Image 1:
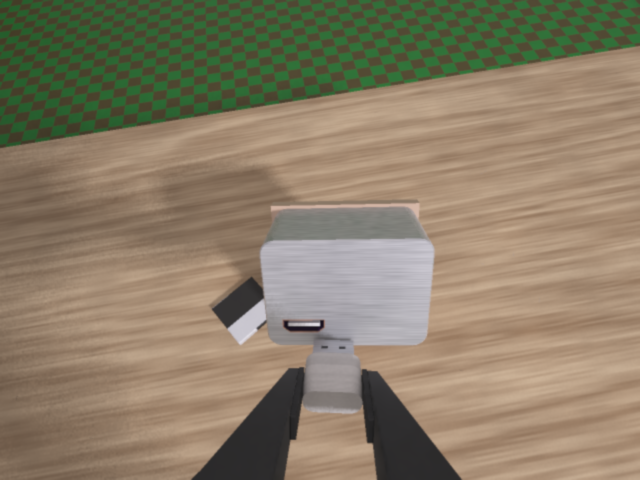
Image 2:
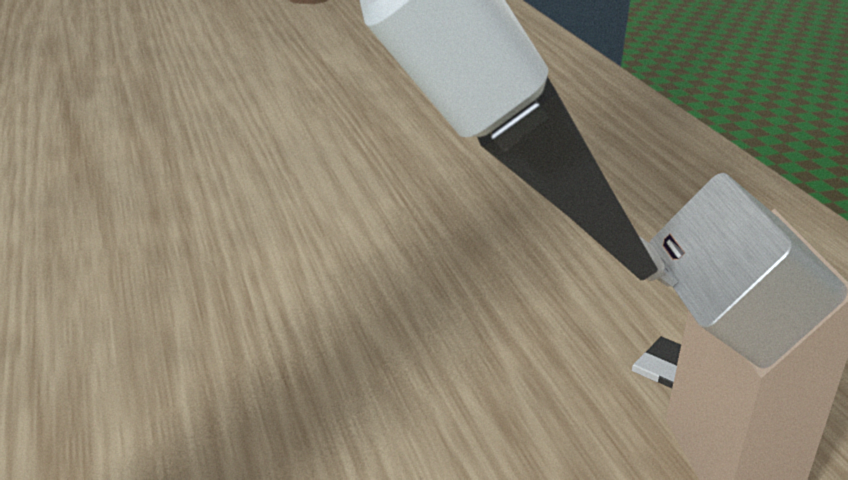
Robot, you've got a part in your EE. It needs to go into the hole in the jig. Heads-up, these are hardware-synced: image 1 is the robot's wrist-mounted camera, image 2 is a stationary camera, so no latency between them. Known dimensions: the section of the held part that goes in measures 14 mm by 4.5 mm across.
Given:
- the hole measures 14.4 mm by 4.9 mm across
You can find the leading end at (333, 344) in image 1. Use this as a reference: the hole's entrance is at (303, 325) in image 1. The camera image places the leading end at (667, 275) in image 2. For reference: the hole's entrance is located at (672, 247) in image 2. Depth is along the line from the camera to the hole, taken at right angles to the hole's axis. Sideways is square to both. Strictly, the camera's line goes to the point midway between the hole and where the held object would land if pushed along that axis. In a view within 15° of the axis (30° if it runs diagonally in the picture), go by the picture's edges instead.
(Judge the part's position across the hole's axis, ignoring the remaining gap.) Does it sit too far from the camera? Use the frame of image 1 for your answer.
Yes.
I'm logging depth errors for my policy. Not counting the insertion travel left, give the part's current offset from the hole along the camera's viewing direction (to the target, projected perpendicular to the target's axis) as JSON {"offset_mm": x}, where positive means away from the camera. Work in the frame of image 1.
{"offset_mm": 6.3}
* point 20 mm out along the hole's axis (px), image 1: (298, 365)
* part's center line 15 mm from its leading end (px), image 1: (332, 374)
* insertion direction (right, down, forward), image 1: [0.05, -0.39, 0.92]
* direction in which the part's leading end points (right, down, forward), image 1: [0.05, -0.39, 0.92]
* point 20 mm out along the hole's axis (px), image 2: (637, 221)
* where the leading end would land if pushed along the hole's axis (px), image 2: (668, 276)
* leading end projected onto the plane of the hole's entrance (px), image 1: (333, 342)
